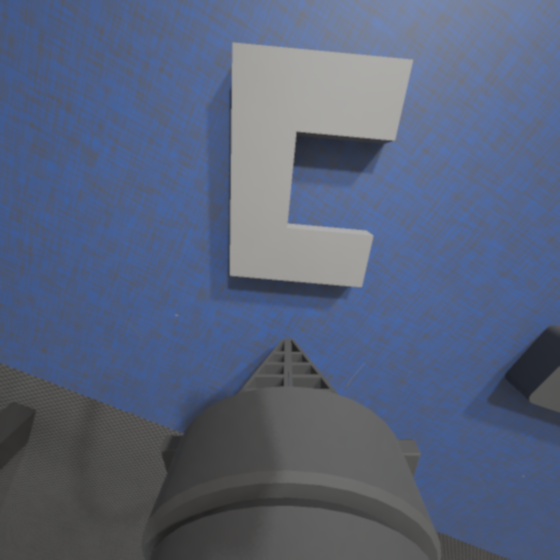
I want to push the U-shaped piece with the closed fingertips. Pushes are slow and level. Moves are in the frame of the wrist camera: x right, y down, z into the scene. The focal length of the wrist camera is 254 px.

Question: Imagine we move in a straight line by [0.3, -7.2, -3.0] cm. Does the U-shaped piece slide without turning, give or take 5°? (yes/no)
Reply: yes

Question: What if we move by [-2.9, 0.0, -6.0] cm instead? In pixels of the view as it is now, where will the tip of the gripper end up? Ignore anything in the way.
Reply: [220, 381]
